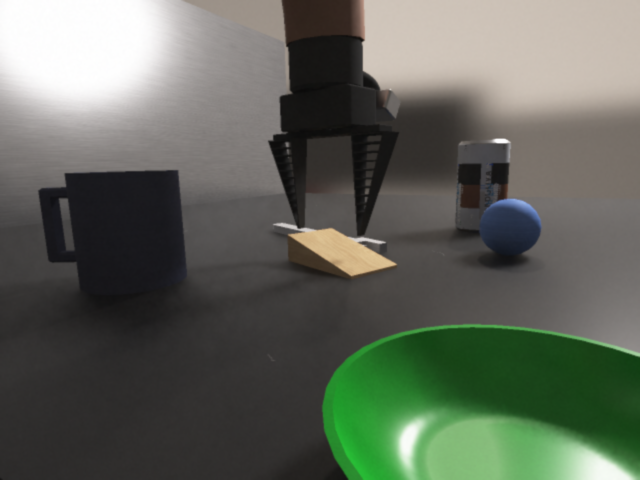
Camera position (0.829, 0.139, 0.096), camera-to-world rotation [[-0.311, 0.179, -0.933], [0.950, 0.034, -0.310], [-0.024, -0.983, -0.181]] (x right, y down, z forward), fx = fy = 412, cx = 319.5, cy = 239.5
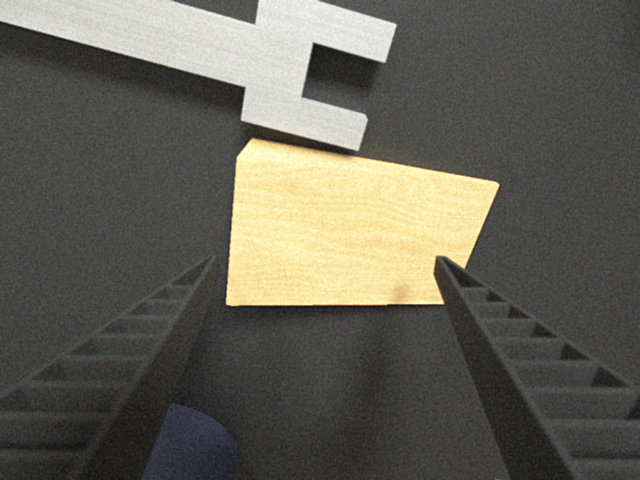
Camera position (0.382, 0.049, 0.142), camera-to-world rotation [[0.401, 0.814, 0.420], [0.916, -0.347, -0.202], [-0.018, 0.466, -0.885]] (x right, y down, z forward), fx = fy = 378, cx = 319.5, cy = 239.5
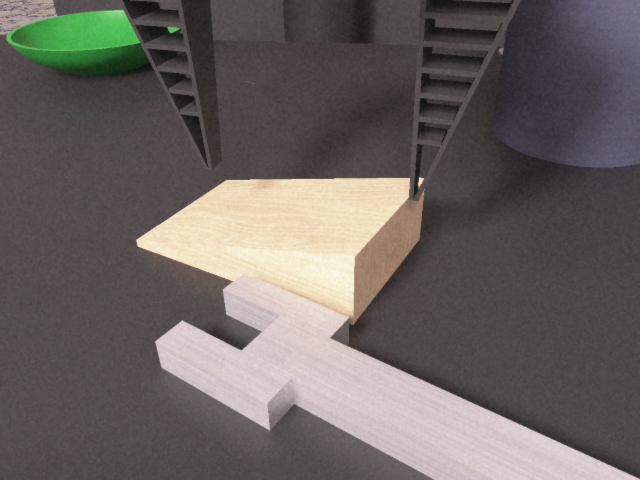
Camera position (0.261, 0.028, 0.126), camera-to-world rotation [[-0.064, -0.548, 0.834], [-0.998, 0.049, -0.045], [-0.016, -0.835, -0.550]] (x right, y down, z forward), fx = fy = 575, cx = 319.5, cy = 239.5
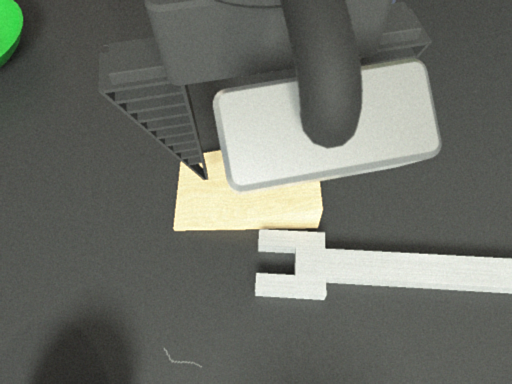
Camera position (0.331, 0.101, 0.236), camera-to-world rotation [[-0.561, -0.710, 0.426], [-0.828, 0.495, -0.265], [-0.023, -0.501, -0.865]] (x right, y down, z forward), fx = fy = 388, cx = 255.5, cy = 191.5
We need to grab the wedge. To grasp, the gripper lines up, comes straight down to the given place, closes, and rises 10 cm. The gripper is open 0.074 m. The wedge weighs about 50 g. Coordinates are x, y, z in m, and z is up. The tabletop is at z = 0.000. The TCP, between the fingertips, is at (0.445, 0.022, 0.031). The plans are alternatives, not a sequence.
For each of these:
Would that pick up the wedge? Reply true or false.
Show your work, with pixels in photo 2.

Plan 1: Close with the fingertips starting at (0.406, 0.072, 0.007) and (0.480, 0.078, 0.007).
Open fingertips: (419, 84) and (486, 255)
Their height above the table: 0.007 m
Way in: clear.
The fingers overlap it by 0.002 m from their tips.
They meet a corner or a slope.
That's too steep for friction to hold.
Answer: false

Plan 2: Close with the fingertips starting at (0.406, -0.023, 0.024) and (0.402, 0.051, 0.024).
Open fingertips: (160, 206) and (359, 105)
Their height above the table: 0.024 m
Way in: clear.
The fingers overlap it by 0.003 m from their tips.
They only catch its edge, so the first finger pushes it aside.
Answer: false
